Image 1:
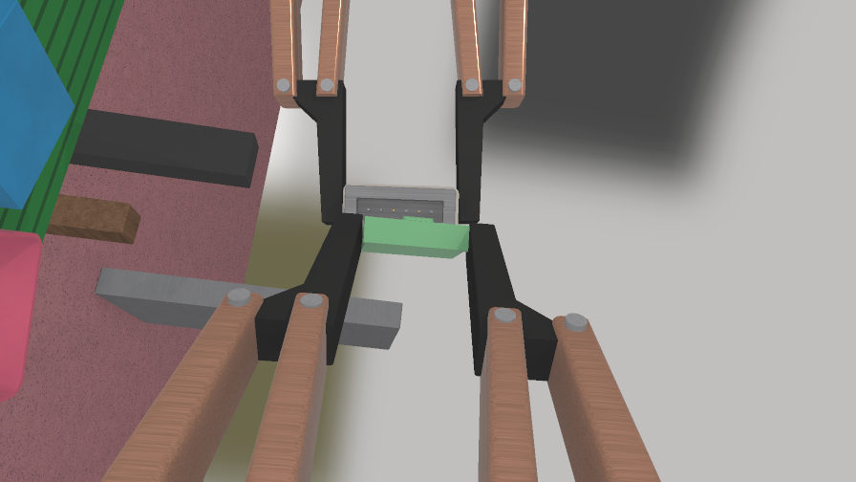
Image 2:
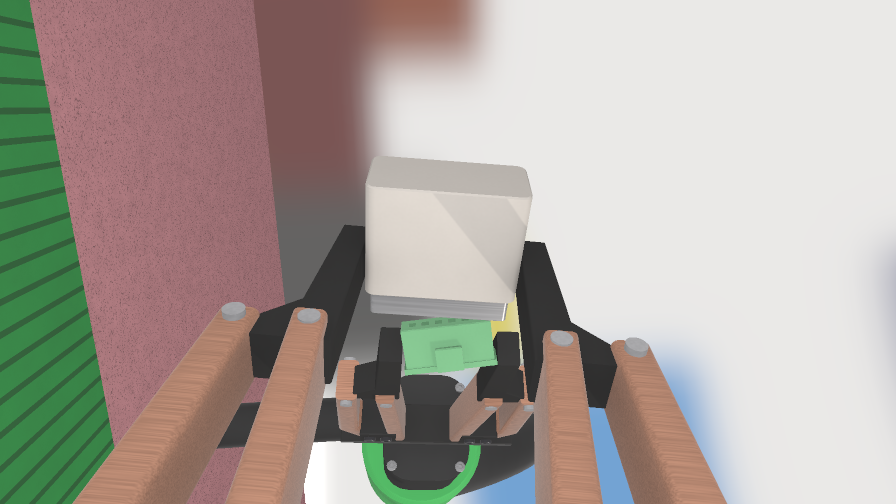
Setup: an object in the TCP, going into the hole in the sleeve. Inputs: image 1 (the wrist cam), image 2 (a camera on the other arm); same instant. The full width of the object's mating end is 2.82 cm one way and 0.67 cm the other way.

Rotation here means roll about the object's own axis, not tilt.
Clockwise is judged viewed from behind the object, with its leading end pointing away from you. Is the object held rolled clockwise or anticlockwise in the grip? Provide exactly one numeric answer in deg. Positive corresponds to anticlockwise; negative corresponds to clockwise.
2
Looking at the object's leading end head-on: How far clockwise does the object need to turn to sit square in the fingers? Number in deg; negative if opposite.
-2
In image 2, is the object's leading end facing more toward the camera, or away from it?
toward
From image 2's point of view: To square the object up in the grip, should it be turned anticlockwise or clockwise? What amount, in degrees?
anticlockwise, 2°
